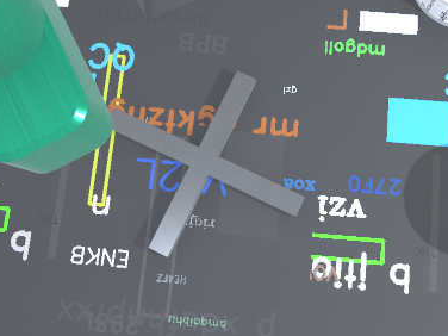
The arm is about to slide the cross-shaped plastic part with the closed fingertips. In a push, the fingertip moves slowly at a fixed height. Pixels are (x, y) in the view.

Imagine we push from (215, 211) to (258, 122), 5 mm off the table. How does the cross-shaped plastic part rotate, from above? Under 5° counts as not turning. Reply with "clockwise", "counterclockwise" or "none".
counterclockwise

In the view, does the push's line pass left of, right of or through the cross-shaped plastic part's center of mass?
Right of it

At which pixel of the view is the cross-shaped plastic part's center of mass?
(204, 161)

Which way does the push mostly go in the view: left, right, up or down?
up
